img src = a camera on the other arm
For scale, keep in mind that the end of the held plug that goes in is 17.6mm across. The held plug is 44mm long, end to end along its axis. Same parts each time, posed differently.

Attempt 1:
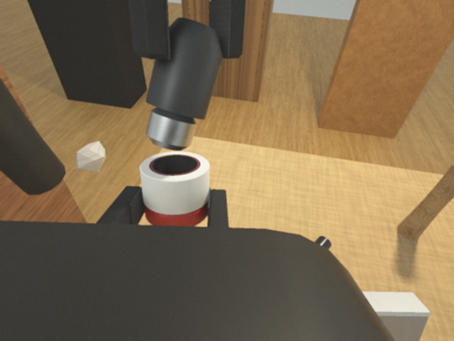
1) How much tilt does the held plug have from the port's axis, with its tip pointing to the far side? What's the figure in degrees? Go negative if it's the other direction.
-8

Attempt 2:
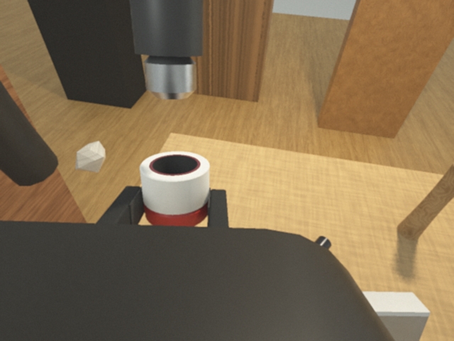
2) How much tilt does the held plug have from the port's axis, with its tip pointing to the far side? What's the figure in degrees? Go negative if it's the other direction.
0

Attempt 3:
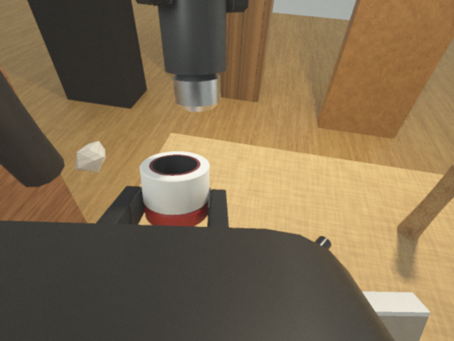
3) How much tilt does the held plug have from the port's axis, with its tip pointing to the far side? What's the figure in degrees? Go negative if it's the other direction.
2

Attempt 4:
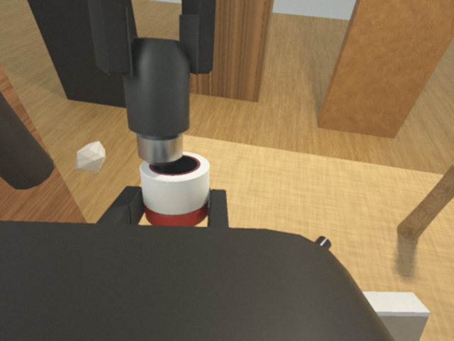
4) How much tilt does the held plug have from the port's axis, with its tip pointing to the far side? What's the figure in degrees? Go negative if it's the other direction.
1

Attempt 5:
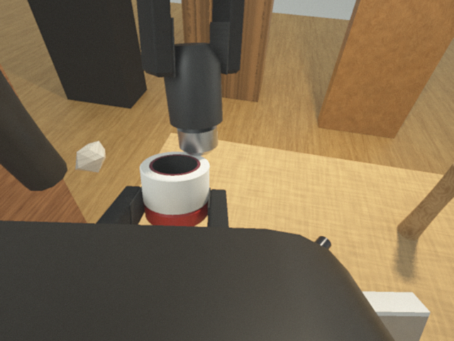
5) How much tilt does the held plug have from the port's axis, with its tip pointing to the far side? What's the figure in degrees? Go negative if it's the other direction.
2

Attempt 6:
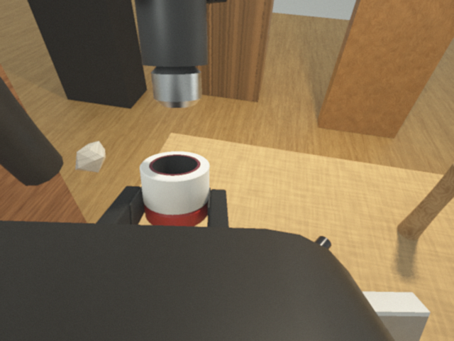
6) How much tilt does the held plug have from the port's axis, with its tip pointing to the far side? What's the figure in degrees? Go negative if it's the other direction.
-2

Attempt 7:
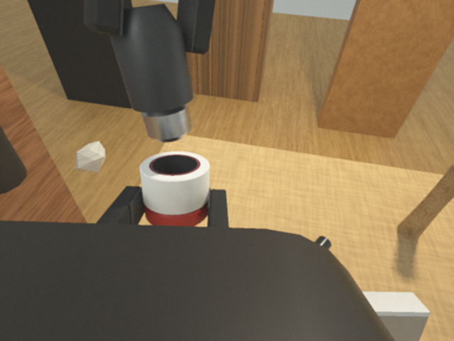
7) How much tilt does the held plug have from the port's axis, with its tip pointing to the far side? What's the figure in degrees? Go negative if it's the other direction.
5

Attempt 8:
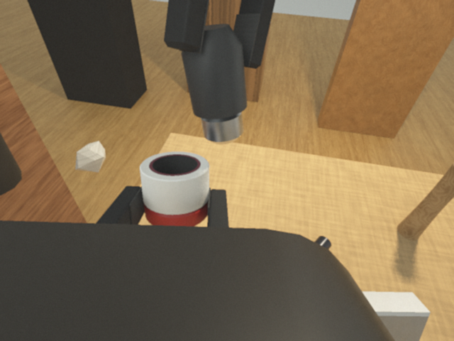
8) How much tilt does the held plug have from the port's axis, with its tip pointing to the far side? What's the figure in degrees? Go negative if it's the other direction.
7
